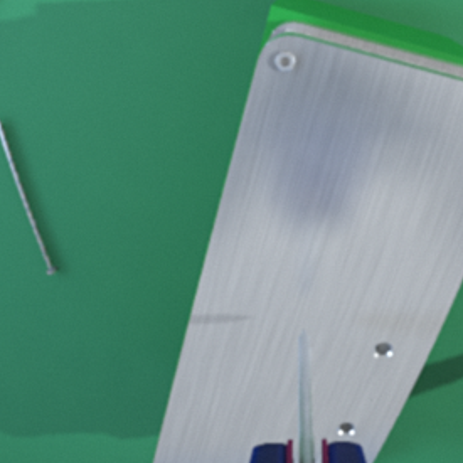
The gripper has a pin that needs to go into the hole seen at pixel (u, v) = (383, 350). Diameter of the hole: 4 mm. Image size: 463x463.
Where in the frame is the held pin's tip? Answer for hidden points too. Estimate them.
(303, 329)
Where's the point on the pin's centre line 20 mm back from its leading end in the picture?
(304, 381)
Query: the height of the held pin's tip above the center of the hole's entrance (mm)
7.4
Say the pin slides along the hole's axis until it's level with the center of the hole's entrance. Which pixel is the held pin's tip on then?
(304, 312)
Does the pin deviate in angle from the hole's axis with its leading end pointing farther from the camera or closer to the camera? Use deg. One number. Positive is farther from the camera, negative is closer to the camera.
3
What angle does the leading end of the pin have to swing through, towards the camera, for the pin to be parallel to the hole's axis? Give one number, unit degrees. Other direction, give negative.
3
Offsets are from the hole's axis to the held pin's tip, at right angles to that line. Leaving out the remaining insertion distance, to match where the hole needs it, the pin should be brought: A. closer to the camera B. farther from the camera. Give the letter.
B
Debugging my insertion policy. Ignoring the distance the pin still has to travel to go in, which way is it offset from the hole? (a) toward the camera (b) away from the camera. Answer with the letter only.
a
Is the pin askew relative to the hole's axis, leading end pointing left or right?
Left
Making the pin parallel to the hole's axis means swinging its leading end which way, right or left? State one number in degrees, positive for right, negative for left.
2
